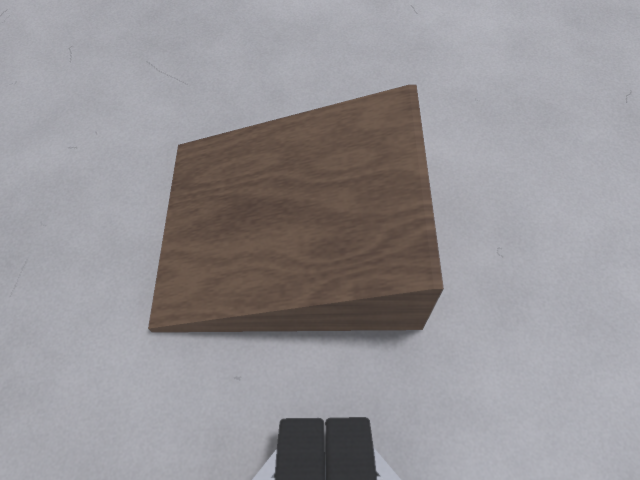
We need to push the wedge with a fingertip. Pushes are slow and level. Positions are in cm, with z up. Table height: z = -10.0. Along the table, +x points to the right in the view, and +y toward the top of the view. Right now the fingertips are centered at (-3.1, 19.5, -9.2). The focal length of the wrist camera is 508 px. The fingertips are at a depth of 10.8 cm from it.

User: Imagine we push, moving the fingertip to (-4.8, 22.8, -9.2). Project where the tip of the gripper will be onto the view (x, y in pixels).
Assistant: (255, 290)

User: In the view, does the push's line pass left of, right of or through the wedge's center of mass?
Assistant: Left of it

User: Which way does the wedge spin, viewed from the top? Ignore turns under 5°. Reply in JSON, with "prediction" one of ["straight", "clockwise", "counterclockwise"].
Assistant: {"prediction": "clockwise"}

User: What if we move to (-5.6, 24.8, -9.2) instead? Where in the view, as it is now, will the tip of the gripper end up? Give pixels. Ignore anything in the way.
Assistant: (228, 221)
